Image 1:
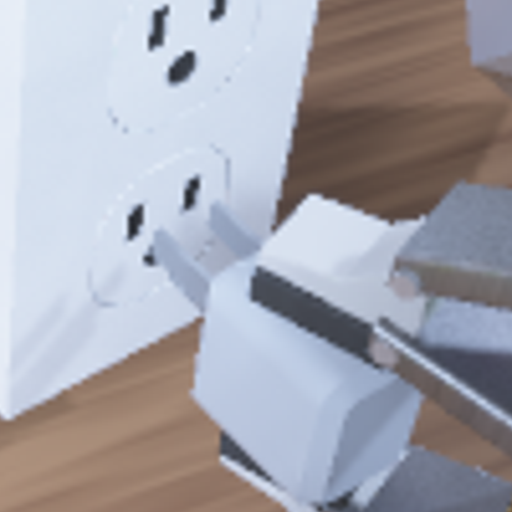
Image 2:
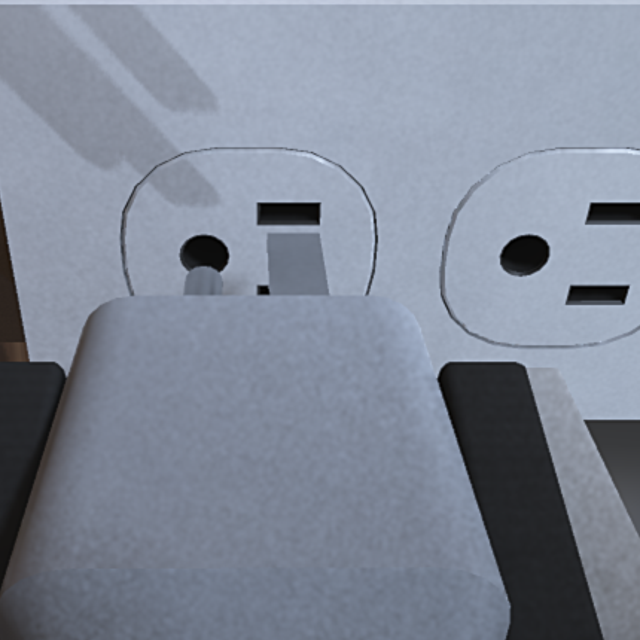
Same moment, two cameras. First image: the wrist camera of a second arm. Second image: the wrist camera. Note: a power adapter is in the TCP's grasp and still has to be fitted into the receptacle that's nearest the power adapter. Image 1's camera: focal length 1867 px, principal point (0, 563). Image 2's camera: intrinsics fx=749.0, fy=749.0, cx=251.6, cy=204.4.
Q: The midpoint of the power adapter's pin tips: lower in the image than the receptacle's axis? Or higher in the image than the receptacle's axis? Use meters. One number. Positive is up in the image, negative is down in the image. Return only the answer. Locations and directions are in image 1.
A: 0.0002
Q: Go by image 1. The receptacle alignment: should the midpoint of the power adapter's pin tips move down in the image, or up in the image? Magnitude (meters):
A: 0.0002 m down
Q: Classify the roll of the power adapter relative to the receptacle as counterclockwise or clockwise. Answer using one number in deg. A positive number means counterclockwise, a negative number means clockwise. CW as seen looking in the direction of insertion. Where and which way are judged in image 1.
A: 0
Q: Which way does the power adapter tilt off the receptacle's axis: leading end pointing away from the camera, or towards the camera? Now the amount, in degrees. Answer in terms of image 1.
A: 0 degrees
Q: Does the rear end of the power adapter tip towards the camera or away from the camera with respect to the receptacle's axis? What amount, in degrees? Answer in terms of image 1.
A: 0 degrees
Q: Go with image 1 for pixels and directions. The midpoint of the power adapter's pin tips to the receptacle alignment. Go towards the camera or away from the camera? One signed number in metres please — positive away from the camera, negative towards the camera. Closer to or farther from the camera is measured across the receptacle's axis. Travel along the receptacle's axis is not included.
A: 0.0002
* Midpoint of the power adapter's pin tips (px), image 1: (180, 246)
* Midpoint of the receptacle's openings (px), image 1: (160, 229)
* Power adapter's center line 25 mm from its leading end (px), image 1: (271, 333)
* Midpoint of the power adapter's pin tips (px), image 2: (250, 279)
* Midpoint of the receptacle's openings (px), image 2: (248, 255)
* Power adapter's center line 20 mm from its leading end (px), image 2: (251, 390)
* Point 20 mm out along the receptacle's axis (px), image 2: (248, 354)
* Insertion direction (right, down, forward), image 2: [0.00, -0.48, 0.88]
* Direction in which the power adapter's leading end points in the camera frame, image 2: [0.00, -0.48, 0.88]
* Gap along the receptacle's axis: 0.0056 m
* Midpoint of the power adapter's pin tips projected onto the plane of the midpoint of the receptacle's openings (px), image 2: (250, 255)
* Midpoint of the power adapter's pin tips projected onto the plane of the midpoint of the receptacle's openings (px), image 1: (160, 227)
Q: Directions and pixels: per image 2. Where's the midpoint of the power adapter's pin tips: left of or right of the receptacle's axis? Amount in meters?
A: 0.0003 m right
